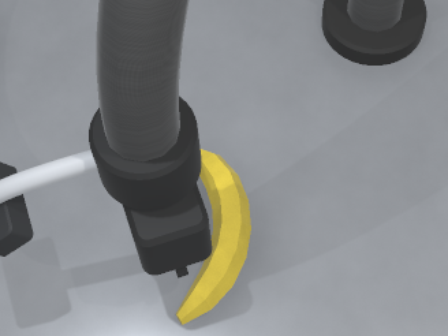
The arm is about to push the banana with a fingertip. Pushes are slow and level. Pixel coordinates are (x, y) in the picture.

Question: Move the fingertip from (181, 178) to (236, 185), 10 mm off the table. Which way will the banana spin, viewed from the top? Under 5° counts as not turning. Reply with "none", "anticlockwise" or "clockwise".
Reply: clockwise
